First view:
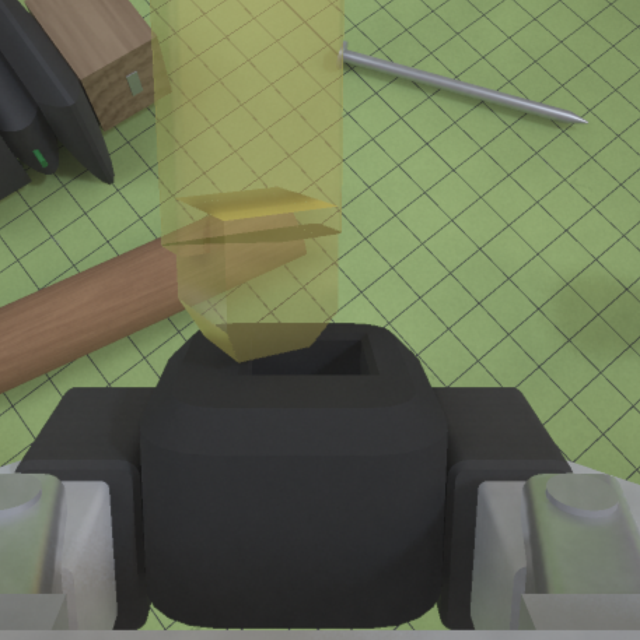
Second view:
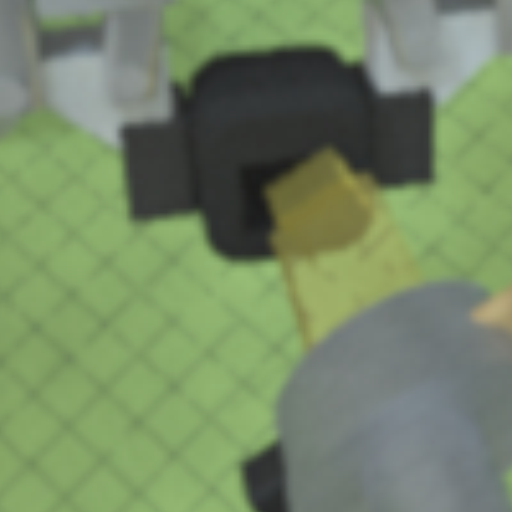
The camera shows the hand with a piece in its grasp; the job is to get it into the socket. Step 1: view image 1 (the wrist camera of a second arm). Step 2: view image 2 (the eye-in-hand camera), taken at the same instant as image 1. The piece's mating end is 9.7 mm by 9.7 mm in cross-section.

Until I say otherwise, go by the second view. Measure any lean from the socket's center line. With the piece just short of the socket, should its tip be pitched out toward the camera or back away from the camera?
Out toward the camera

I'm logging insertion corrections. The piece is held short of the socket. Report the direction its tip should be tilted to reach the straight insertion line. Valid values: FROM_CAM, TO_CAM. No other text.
TO_CAM

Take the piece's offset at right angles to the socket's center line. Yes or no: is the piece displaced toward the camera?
Yes

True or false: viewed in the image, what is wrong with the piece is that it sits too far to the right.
True

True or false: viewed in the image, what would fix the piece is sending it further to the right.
False

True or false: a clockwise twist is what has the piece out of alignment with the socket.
False
